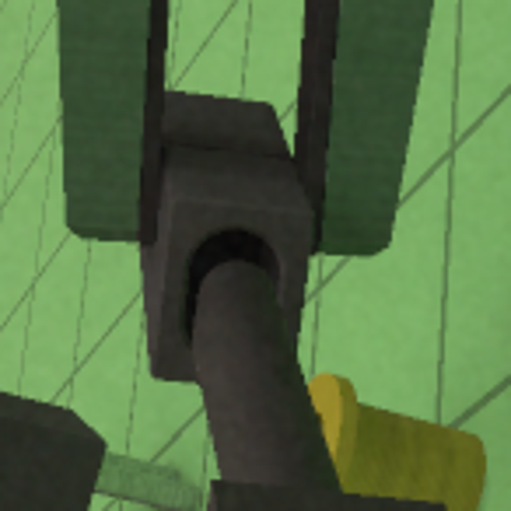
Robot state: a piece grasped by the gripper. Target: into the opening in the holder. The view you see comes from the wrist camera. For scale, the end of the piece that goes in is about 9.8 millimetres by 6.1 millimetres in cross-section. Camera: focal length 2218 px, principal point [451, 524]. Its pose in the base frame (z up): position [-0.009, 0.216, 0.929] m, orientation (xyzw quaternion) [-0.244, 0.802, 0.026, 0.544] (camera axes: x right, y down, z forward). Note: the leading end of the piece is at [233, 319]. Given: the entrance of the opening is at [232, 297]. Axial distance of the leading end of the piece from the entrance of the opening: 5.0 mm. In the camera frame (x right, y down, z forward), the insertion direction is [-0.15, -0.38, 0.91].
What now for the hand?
Swing the piece's rear end 2° toward the camera, pivoting on its tip. Then slide it straight in.
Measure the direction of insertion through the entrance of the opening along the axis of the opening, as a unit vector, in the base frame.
[0.99, 0.00, -0.15]
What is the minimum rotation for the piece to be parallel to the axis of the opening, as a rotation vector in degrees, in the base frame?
[0, 2, 1]
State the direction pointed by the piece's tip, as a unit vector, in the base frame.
[0.99, -0.02, -0.11]
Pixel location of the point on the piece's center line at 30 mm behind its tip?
[273, 464]
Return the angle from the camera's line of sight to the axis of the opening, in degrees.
17°
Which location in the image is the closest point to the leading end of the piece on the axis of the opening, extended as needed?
[236, 315]
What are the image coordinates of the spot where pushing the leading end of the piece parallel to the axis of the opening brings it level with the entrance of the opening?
[229, 301]
